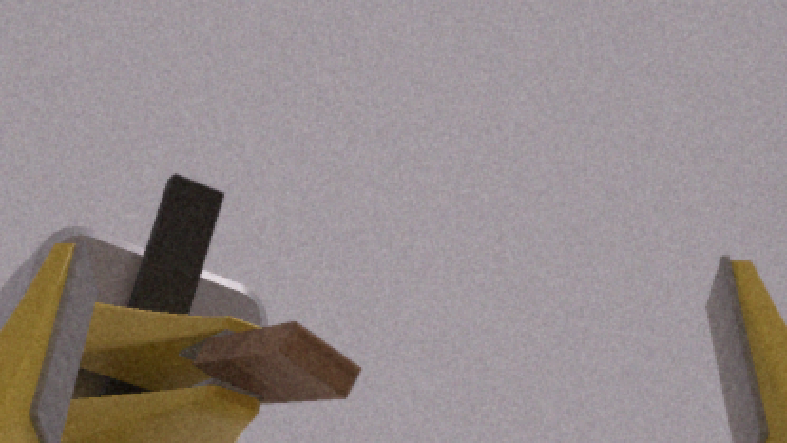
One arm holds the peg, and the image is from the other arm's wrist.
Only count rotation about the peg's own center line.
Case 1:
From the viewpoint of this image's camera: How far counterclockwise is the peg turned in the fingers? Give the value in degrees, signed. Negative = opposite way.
-14

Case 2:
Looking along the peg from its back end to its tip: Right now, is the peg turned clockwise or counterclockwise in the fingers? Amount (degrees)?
counterclockwise, 14°

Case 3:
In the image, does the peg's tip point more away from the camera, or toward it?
toward

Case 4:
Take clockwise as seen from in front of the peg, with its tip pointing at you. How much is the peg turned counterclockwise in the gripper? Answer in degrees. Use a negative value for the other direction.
-14
